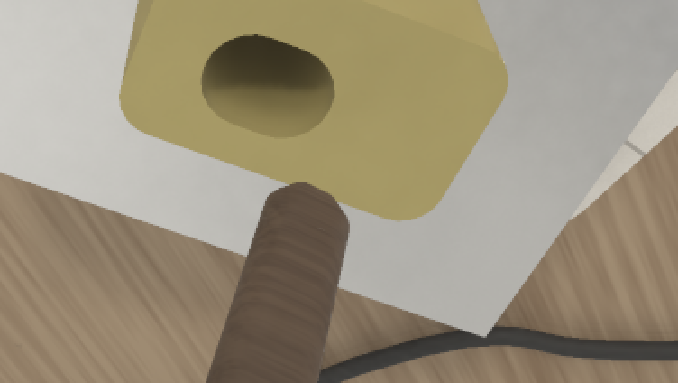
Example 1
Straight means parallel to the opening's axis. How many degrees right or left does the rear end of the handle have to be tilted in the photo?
11° right.
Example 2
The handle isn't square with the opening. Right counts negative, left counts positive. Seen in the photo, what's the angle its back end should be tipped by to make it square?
-11°
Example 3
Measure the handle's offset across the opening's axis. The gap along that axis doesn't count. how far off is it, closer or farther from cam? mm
farther, 9.3 mm
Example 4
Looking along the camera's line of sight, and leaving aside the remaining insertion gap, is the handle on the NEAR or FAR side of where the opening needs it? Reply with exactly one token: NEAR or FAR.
FAR
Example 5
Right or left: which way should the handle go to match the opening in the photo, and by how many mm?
Left, 4.5 mm
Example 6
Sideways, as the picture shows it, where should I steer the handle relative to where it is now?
Further left
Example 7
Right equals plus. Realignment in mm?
-4.5 mm
